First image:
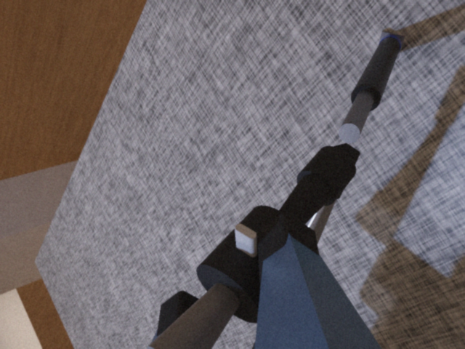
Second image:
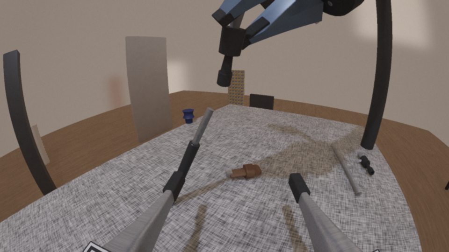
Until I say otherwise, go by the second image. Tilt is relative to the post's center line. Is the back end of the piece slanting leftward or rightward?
It slants leftward.
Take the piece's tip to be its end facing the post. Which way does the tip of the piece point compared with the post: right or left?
Right
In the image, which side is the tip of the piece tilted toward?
Right
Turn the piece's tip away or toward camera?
toward
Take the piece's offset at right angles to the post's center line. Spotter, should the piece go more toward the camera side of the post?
Yes
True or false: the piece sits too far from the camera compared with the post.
True
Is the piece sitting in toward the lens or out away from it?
out
